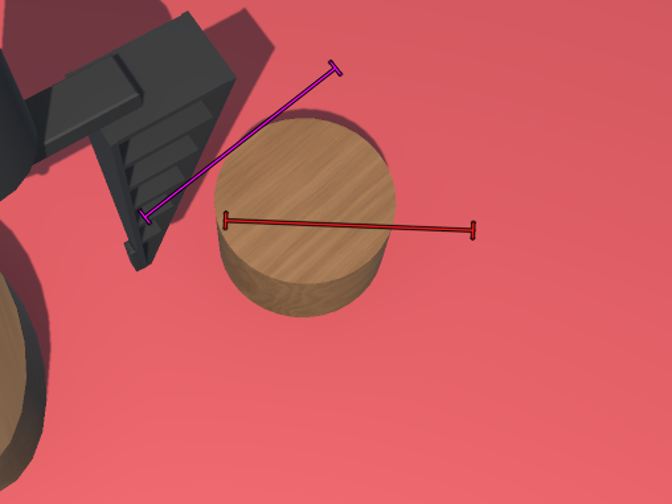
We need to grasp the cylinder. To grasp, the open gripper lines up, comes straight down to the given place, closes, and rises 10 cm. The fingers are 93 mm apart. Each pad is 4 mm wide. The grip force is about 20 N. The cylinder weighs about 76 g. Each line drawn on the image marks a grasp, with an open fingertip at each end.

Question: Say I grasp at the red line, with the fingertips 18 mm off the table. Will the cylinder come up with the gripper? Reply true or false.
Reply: false
